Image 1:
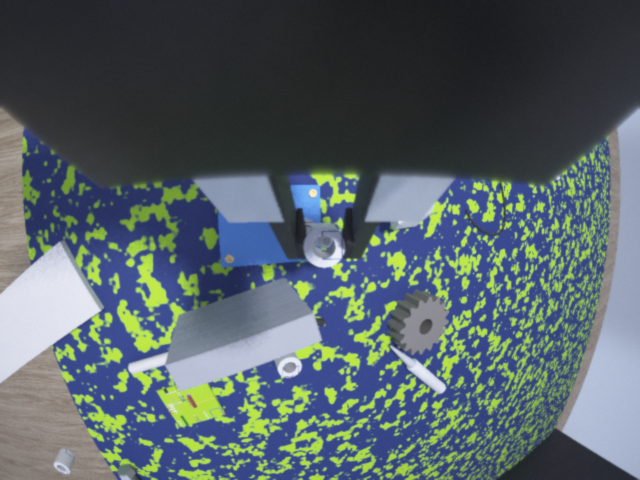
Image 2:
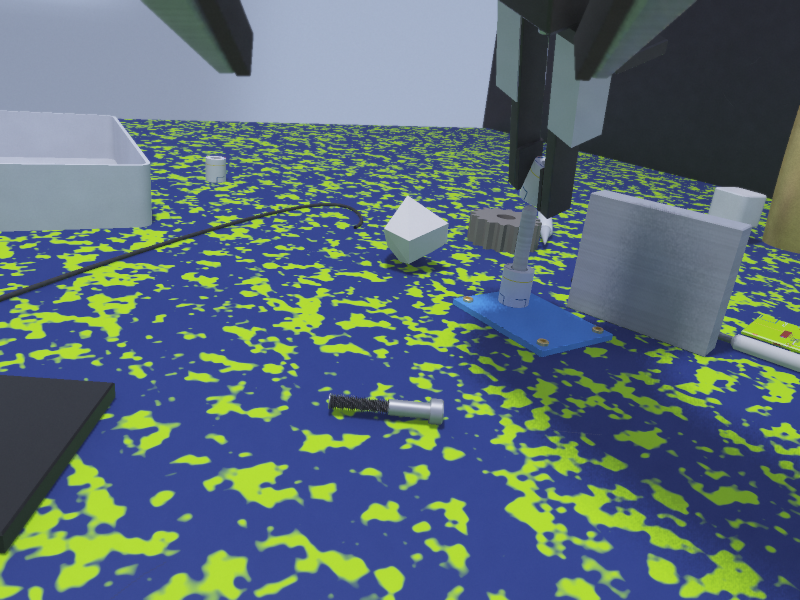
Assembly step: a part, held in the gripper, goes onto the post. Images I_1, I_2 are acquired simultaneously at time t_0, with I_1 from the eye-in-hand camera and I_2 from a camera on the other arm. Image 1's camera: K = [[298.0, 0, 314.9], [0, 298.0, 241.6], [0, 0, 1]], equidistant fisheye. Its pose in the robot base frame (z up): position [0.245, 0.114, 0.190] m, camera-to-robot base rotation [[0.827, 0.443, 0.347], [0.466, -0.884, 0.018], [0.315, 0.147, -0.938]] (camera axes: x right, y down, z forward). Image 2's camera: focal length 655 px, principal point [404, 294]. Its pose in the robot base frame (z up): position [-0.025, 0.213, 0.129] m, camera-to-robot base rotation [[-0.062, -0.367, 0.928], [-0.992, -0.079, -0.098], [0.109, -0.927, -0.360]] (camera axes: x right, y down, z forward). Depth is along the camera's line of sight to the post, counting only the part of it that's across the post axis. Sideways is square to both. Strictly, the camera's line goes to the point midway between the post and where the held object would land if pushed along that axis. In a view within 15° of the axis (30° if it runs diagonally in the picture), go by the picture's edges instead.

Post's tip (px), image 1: [326, 241]
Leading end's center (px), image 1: [324, 240]
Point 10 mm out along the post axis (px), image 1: [334, 244]
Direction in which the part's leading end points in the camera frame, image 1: [0.03, -0.15, 0.99]
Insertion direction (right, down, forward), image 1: [-0.32, -0.15, 0.94]
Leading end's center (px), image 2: [534, 198]
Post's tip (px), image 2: [530, 206]
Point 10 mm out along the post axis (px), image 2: [534, 186]
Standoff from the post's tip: 4.6 mm
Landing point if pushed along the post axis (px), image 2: [532, 207]
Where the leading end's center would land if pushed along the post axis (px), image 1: [320, 238]

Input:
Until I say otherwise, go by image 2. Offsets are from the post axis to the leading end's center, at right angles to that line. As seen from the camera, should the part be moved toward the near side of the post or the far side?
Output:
far

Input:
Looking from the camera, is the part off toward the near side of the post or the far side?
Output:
Near side

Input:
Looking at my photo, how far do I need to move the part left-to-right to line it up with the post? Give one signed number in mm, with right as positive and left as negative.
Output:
-1.2 mm

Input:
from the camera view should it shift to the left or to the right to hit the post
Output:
to the left

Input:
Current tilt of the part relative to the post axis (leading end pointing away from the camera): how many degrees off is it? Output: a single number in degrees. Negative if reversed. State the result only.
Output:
14

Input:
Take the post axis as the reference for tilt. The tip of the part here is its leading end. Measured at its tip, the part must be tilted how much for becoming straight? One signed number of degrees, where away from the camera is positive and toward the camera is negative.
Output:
-14°

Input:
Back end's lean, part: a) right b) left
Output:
a

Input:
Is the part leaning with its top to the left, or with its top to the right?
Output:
Top to the right
